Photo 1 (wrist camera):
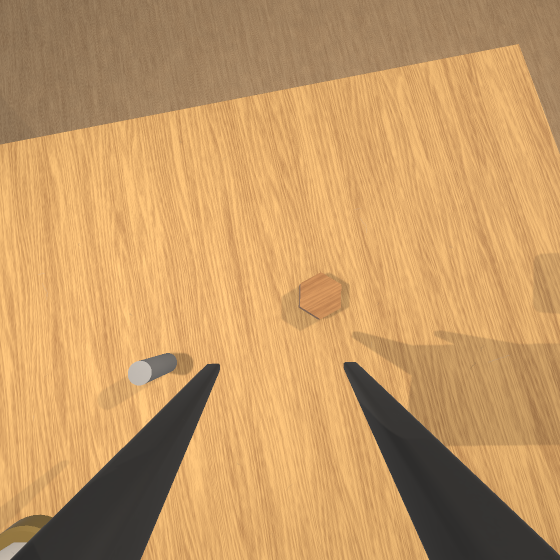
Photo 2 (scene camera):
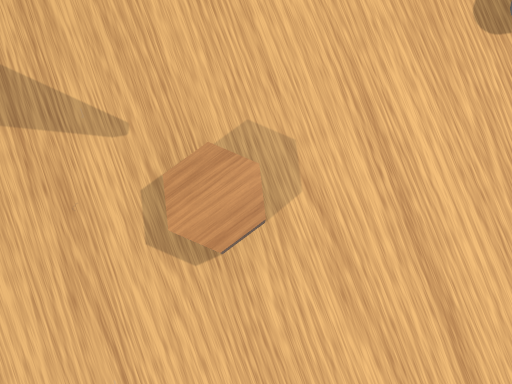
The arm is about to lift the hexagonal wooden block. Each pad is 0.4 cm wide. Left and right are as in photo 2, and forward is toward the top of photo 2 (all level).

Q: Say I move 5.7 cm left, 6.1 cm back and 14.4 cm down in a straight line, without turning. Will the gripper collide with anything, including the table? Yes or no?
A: No
